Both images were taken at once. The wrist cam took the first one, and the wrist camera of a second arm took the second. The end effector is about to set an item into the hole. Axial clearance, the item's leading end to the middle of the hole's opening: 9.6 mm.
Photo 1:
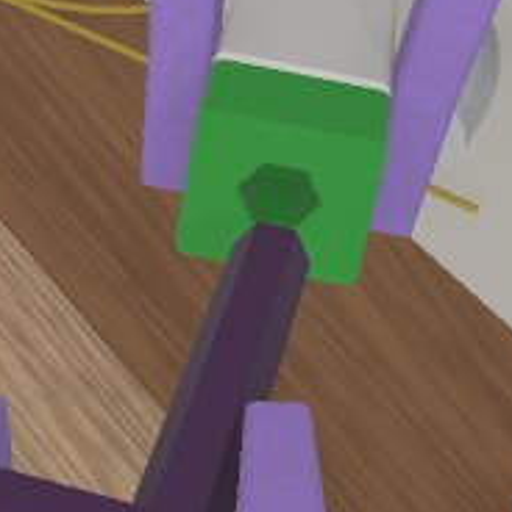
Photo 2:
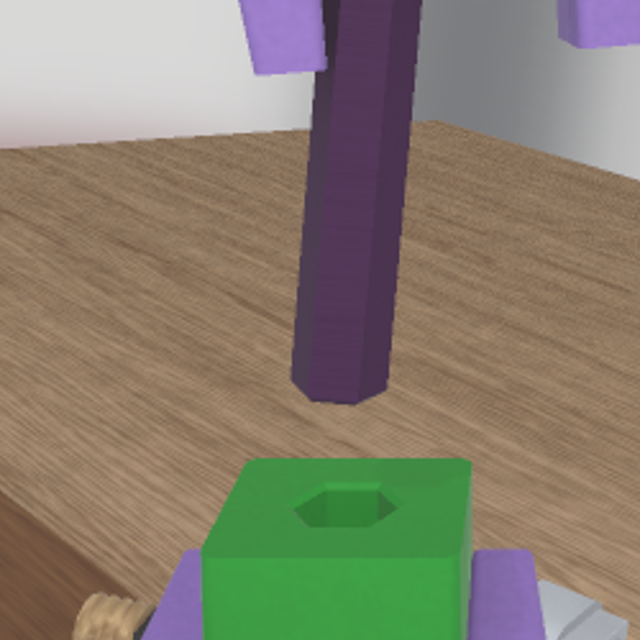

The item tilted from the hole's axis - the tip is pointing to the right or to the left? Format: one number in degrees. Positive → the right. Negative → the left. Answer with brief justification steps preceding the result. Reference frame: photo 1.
Tip at (272, 251)
30 mm back along its center line: (194, 476)
If it were straight, that would be at (231, 485)
The difference has a component of 38.1 px to the left
At about 12.95 px/mm, that's 38.1 / 12.95 = 2.9 mm
Its back end leans asin(2.9 / 30) = 6° that way, so its tip points to the right
=> 6
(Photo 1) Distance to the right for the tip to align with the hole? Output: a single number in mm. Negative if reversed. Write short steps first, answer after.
Tip at (272, 251), hole at (278, 199)
Gap along the axis ≈ 9.6 mm
Pushed straight in, it lands at (283, 194)
Its miss has a component of 3.3 px to the right
Scale that way ≈ 9.9 px/mm
Offset = 3.3 / 9.9 = 0.3 mm
=> -0.3
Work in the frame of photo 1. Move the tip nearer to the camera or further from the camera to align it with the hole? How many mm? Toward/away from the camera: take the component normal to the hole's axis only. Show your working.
Photo 1: tip at (272, 251), hole at (278, 199)
Photo 2: tip at (338, 390), hole at (345, 503)
Let g be the gap along the axis, d the offset away from photo 1's camera, and s the offset to the right in photo 1
s ≈ 0.3 mm
In photo 1 it looks 4.9 mm out along the axis: 0.57 g + 0.82 d = 4.9
In photo 2 it looks 8.4 mm out along the axis: 0.91 g + 0.41 d + 0.05 s = 8.4
Solving: g = 9.5 mm, d = -0.6 mm
=> further, 0.6 mm
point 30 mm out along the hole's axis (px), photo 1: (241, 405)
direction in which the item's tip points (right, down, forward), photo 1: [0.18, -0.38, 0.91]
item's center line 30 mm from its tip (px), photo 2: (370, 8)
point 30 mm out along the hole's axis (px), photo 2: (339, 129)
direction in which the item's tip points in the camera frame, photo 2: [-0.10, 0.99, 0.11]
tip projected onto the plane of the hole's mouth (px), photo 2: (340, 507)
